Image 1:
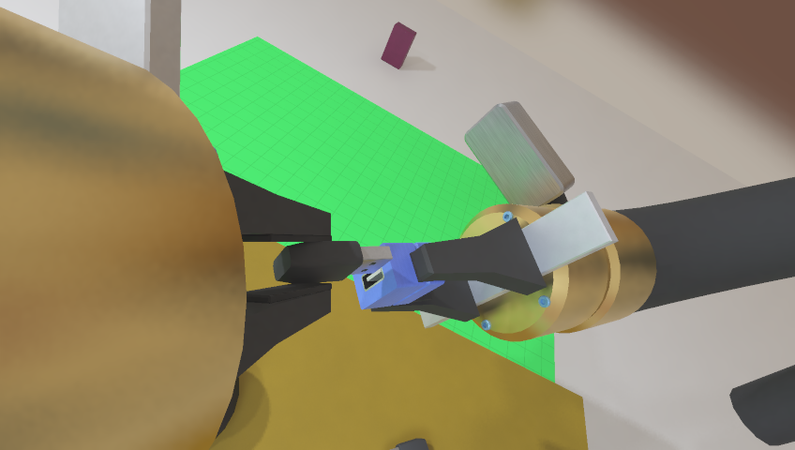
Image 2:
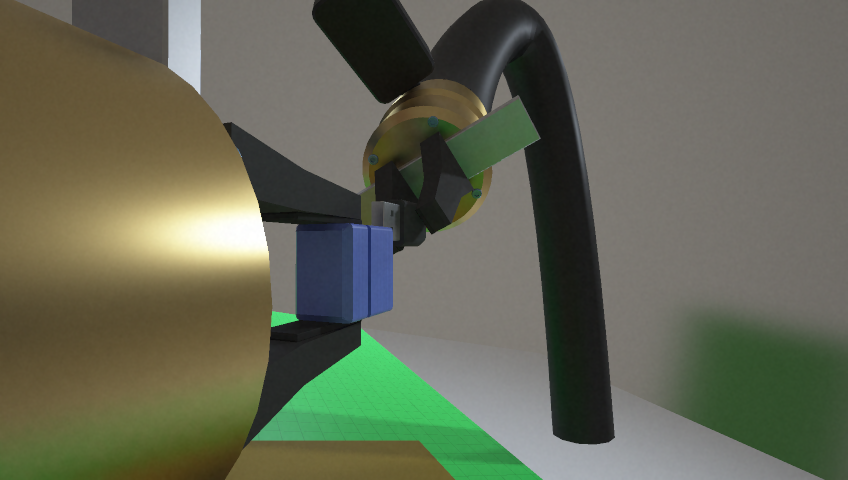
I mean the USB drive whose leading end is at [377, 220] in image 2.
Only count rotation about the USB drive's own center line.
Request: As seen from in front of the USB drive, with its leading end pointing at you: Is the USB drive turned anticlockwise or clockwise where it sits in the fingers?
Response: Clockwise
